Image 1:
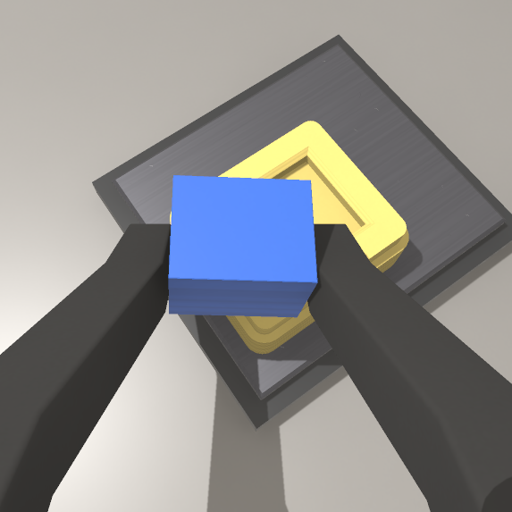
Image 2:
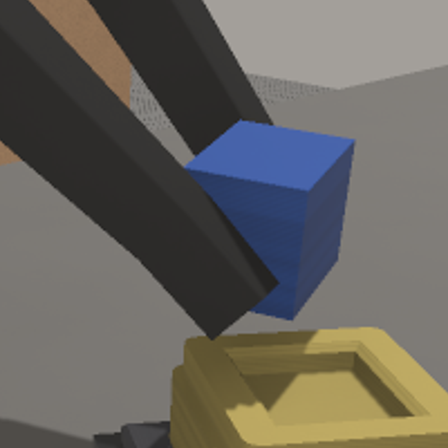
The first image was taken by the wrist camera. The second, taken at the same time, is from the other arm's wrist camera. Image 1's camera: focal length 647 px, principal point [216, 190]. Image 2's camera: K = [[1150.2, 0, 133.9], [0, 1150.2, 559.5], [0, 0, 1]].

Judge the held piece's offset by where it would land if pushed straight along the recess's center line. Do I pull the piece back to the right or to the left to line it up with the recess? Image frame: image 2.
right
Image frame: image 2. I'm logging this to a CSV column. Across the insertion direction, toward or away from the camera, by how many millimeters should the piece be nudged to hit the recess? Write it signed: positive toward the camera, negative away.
18
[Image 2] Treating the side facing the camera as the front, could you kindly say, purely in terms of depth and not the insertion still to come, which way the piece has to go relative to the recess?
Toward the front
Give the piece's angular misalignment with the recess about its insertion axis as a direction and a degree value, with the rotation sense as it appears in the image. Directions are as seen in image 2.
clockwise 35 deg
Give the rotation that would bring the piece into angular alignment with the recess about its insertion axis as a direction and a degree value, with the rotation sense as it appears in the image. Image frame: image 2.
anticlockwise 35 deg
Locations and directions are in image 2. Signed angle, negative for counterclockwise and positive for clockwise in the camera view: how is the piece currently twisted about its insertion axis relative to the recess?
35°
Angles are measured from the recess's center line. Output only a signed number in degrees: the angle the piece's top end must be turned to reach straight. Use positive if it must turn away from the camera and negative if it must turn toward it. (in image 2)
6
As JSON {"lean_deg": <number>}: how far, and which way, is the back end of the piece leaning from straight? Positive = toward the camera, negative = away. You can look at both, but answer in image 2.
{"lean_deg": 6}
